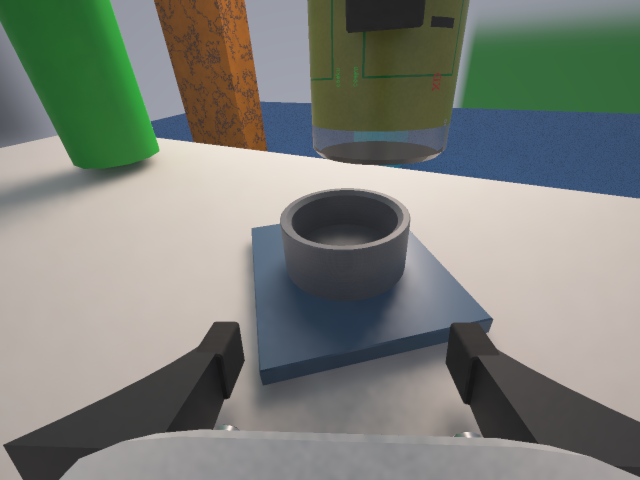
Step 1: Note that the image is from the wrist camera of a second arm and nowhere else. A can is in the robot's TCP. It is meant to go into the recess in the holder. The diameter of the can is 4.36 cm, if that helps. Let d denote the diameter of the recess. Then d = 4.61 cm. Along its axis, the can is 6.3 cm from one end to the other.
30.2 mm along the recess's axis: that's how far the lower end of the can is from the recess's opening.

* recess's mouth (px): [343, 213]
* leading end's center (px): [377, 151]
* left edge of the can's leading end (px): [319, 151]
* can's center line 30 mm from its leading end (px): [382, 47]
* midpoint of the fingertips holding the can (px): [387, 24]
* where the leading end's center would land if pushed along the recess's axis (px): [373, 227]
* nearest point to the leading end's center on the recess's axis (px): [342, 142]
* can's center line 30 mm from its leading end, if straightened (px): [381, 47]
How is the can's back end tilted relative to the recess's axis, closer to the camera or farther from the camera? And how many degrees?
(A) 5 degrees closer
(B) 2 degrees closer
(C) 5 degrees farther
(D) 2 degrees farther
C
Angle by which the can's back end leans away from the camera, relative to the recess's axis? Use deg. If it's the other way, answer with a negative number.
5
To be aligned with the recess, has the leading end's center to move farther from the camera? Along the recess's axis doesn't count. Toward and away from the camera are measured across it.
yes
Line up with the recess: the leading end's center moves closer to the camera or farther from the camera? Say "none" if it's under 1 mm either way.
farther
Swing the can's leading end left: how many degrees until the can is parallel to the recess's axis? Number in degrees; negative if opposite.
-1
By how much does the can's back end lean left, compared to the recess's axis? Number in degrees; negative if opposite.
-1
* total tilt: 6 degrees
